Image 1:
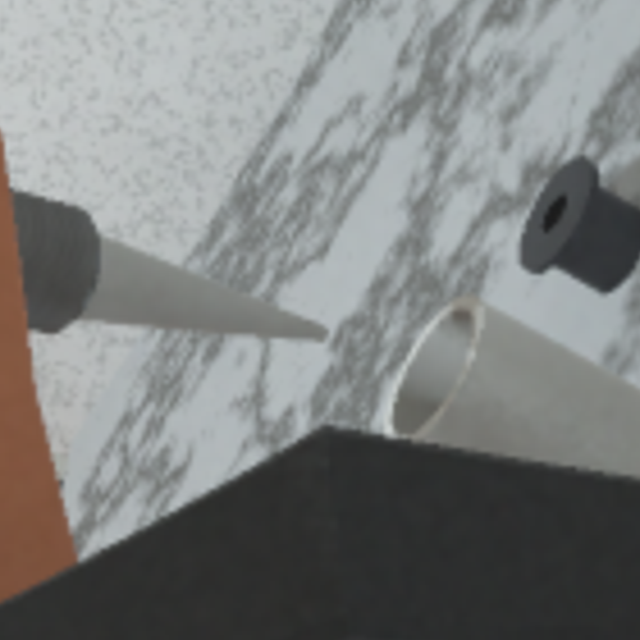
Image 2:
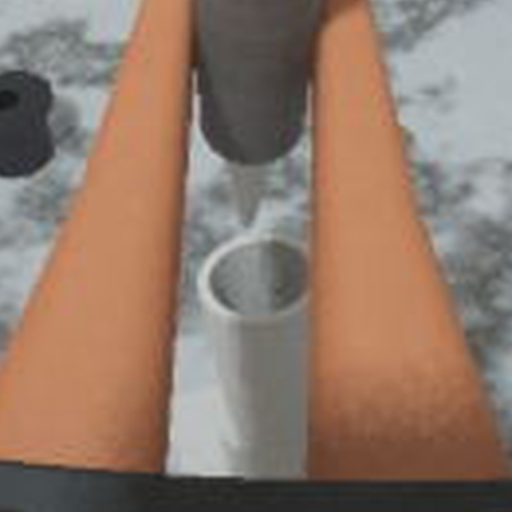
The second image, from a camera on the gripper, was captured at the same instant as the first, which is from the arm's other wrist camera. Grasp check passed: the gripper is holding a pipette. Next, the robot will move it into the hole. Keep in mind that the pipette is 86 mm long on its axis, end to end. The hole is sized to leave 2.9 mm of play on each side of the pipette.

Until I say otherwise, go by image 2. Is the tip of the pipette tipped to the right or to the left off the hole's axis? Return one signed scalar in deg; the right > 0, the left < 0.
-5
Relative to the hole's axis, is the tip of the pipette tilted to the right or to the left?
Left
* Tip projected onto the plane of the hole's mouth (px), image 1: (428, 389)
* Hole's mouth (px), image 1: (431, 372)
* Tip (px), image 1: (322, 333)
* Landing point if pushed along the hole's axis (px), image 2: (259, 288)
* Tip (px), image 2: (247, 222)
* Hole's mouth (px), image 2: (260, 276)
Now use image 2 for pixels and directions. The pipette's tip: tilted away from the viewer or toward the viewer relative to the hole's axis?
Away
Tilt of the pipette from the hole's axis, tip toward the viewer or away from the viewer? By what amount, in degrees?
25 degrees away
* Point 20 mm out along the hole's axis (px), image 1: (254, 277)
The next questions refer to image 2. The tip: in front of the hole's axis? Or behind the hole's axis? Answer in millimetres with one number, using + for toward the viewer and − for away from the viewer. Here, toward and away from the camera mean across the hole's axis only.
2
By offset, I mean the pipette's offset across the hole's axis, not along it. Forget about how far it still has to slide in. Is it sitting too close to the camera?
Yes
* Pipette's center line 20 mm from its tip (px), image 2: (250, 151)
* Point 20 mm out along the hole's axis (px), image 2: (240, 162)
